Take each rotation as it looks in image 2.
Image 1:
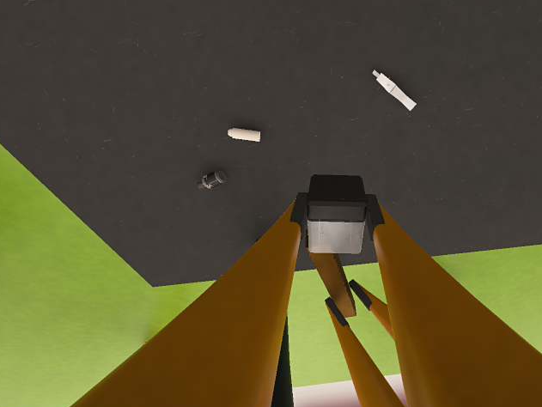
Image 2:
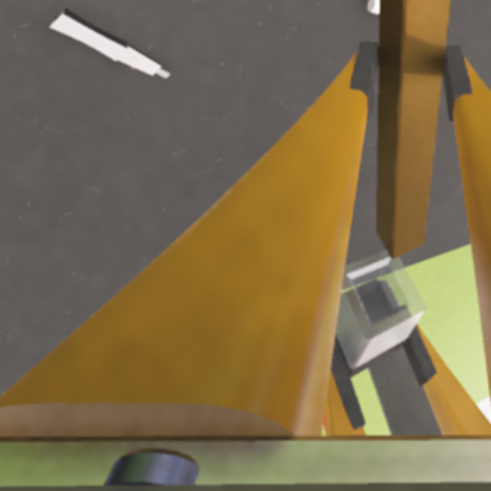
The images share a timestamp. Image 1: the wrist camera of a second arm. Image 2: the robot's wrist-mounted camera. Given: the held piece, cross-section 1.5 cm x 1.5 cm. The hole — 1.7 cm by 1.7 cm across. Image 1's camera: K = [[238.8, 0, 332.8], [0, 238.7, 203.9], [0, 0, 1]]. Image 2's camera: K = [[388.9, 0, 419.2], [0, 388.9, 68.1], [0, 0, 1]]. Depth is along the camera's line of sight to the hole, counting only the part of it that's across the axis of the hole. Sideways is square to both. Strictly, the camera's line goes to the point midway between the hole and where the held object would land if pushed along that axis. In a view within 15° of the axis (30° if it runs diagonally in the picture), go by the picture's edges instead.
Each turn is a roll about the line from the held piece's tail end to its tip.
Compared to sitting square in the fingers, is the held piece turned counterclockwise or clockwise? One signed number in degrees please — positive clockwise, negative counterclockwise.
-30
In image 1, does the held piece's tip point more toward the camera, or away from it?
toward
